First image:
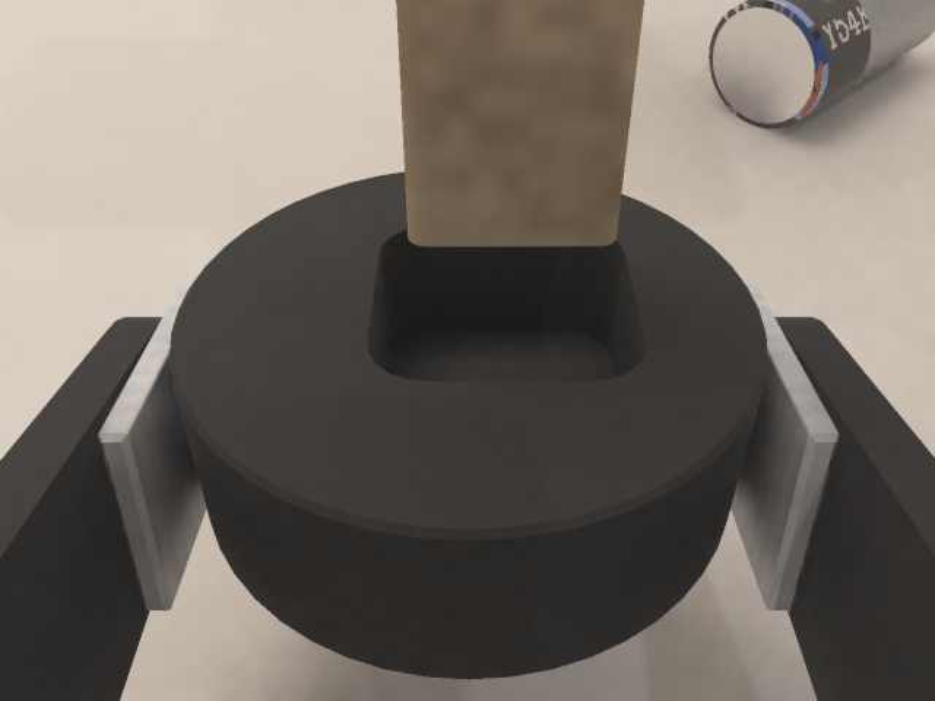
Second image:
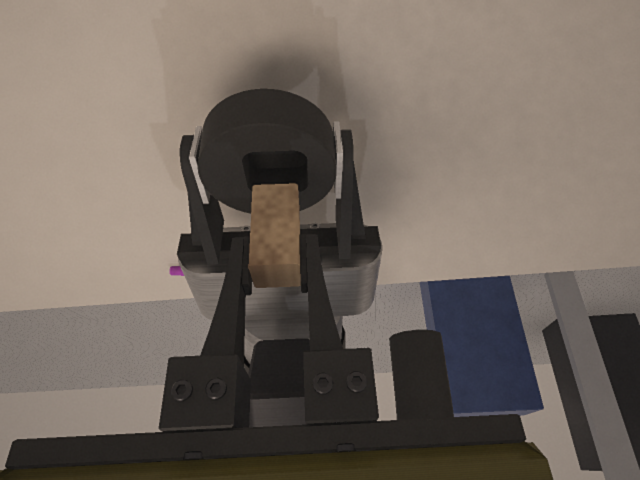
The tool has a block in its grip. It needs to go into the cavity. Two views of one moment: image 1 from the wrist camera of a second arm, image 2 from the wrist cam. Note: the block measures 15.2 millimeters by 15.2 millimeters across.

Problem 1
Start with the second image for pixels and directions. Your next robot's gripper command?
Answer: It's lined up and straight, so guide it straight in.
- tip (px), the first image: [509, 193]
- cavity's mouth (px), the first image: [504, 294]
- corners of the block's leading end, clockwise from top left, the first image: [416, 148], [596, 147], [618, 246], [407, 246]
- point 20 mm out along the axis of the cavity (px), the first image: [510, 71]
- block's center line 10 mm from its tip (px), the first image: [512, 70]
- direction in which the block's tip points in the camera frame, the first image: [0.00, 0.77, 0.63]
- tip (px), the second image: [276, 198]
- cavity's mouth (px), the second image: [276, 173]
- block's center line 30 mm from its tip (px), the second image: [276, 274]
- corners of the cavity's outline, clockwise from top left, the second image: [239, 152], [307, 150], [308, 192], [249, 194]
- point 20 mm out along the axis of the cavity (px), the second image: [276, 219]
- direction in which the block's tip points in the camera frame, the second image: [-0.05, -0.85, 0.53]
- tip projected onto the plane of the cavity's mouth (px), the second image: [277, 175]
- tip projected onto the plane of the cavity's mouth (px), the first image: [505, 300]
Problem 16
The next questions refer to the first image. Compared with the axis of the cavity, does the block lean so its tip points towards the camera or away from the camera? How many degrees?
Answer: away, 0.1 degrees
